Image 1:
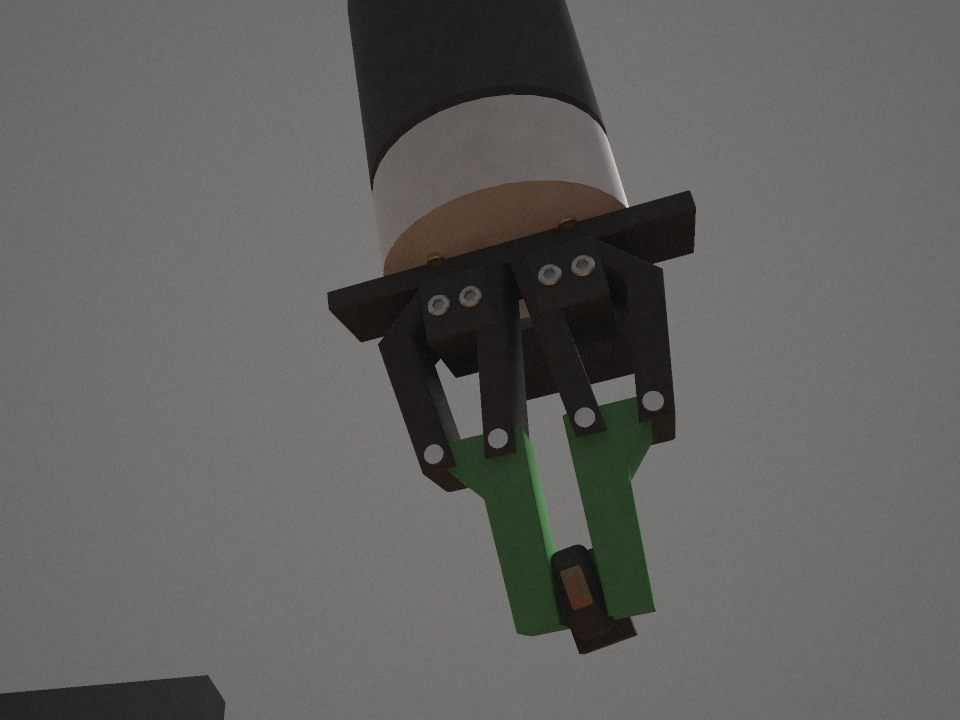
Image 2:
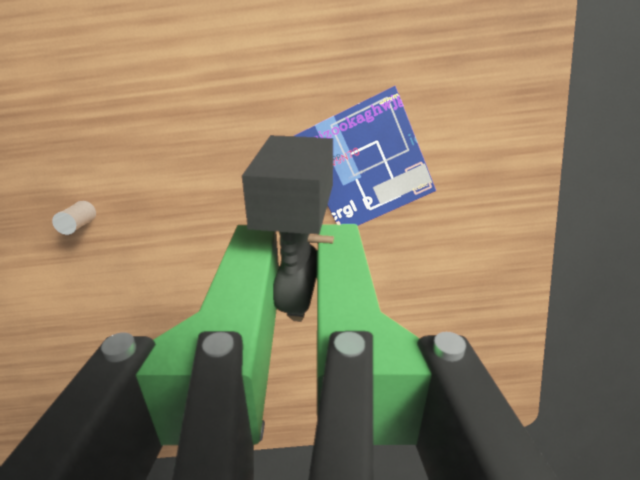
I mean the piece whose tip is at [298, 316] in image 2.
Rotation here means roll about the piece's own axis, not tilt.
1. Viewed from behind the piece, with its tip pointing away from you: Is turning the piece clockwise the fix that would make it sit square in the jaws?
no
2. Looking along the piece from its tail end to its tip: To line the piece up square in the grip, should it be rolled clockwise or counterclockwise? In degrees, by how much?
8° counterclockwise
